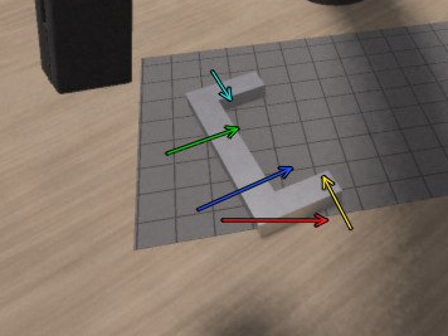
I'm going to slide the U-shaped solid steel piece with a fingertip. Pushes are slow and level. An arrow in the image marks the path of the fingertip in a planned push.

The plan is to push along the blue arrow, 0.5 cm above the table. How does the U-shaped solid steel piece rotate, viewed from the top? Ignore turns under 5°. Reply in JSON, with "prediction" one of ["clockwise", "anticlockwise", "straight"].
{"prediction": "anticlockwise"}
